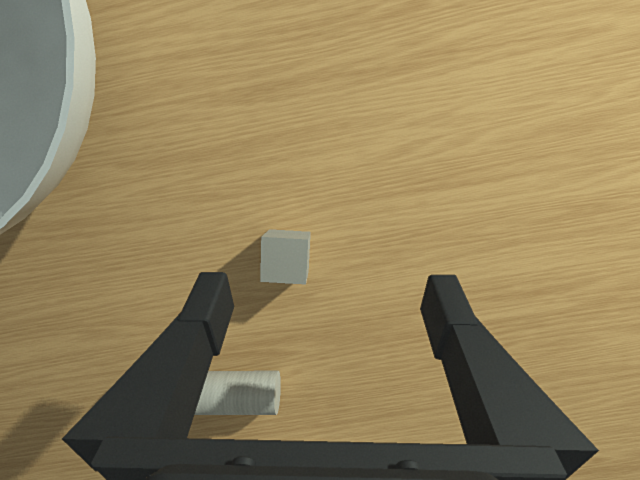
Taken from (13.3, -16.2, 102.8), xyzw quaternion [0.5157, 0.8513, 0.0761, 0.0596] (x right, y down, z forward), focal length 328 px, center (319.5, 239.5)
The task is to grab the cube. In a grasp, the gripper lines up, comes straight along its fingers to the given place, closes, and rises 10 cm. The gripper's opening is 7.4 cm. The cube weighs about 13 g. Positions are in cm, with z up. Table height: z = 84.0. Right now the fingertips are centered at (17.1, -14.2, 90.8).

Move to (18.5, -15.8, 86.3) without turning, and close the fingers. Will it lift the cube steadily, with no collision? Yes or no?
Yes

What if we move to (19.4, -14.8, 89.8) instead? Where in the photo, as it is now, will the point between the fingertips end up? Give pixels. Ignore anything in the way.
(289, 320)

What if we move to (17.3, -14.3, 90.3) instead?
(324, 289)

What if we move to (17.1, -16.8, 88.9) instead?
(274, 250)

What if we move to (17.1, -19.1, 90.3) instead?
(216, 231)
